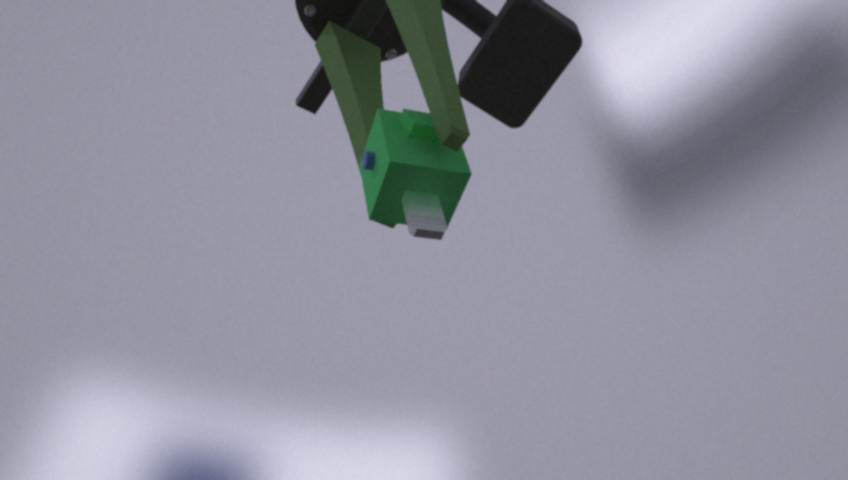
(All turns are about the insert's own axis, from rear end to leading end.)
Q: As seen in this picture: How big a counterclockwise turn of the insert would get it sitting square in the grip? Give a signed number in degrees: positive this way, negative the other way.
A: -17.1
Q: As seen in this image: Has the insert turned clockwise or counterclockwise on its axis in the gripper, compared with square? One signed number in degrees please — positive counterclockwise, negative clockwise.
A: 17.1
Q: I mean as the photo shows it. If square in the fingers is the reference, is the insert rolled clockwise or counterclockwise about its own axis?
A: counterclockwise
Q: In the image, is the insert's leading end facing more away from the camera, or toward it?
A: toward
